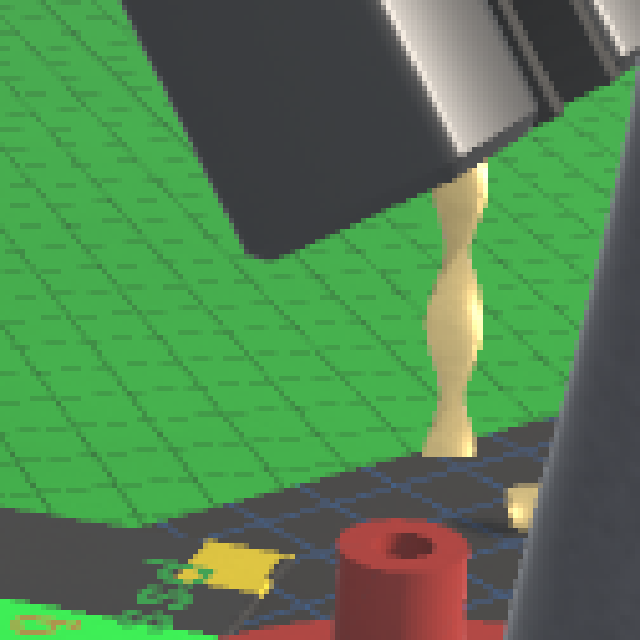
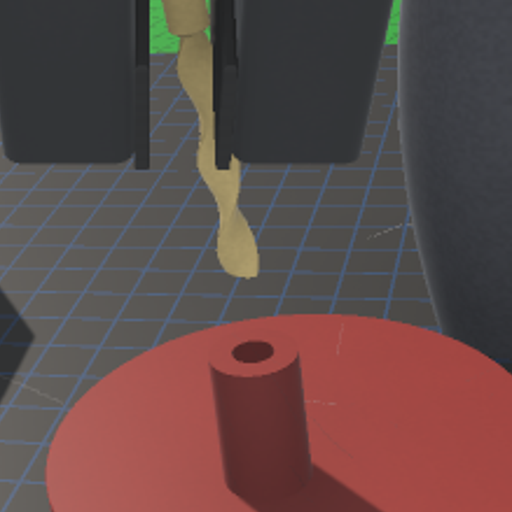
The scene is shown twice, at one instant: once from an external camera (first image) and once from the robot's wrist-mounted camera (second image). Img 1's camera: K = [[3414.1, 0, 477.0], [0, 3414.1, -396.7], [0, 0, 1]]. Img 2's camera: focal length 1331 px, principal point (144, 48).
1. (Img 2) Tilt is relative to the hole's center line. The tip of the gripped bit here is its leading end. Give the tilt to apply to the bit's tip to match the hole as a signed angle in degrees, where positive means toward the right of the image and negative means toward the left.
-4.3°
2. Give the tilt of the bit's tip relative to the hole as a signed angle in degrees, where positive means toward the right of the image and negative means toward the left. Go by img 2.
+4.3°
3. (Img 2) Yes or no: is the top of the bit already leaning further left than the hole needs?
yes
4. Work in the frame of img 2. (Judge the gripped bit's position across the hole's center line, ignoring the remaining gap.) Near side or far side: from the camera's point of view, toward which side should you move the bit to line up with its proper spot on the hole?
Near side
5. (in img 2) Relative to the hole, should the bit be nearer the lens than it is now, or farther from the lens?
Nearer
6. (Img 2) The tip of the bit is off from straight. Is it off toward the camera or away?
away
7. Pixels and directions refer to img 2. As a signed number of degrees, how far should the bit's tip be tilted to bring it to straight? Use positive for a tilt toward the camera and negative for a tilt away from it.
+4.4°
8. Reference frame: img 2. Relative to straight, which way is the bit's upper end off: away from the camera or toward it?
Its upper end is off toward the camera.
